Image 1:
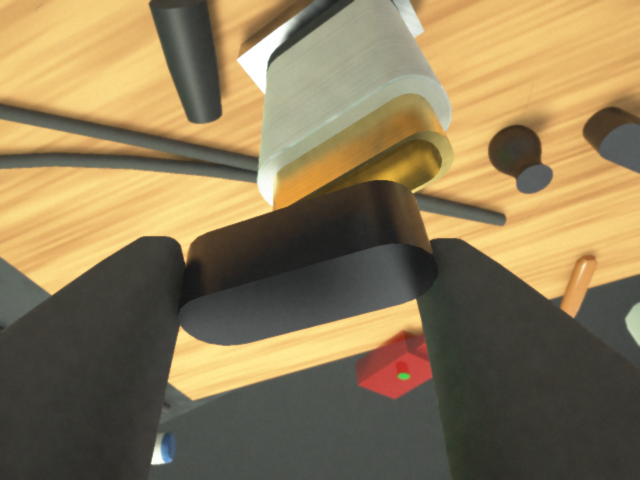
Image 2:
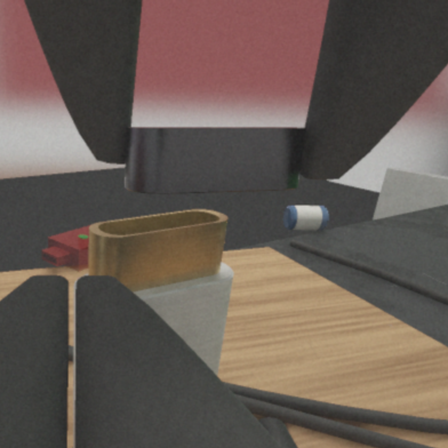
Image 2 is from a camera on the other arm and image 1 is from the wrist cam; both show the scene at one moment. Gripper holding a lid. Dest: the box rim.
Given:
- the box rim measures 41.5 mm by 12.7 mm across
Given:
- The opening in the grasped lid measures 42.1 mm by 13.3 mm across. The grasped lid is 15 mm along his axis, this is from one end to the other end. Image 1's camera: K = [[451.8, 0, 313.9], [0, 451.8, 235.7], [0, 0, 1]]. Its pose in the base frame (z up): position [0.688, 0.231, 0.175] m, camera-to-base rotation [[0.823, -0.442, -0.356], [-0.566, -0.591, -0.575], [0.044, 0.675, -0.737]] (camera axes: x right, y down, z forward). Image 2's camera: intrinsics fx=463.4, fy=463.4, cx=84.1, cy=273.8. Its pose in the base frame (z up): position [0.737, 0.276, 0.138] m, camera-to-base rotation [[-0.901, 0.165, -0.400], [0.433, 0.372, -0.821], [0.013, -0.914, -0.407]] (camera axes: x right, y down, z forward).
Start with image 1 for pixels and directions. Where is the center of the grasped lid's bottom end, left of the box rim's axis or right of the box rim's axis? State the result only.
left

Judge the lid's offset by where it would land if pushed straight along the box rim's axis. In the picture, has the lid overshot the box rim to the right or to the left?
It has overshot to the left.

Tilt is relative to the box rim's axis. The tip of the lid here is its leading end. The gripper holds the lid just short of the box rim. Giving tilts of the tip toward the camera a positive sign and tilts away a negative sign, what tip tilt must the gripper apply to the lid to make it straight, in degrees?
-6°

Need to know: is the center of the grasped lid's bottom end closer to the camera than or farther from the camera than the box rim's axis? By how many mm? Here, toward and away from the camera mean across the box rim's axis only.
farther, 1.1 mm

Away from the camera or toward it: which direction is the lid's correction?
Toward the camera.

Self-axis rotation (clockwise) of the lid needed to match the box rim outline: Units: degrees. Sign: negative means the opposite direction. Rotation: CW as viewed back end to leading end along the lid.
-14

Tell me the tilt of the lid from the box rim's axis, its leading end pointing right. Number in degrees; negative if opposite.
-1

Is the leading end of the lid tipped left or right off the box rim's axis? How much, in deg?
left, 1°

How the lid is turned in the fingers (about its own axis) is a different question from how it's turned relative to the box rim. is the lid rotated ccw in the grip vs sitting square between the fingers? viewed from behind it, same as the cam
yes

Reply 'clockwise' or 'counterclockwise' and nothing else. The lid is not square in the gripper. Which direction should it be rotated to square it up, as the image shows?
clockwise
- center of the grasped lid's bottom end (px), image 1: (299, 236)
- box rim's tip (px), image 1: (357, 195)
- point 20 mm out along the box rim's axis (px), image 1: (371, 264)
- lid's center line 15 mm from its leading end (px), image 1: (304, 300)
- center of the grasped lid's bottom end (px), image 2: (211, 187)
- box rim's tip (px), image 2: (161, 222)
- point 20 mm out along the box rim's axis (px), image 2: (167, 146)
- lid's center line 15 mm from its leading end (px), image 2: (216, 127)
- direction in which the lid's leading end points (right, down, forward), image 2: [0.00, 0.95, 0.32]
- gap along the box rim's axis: 9.5 mm
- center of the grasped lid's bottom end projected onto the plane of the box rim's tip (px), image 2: (207, 222)
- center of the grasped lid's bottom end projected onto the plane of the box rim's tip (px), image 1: (298, 206)
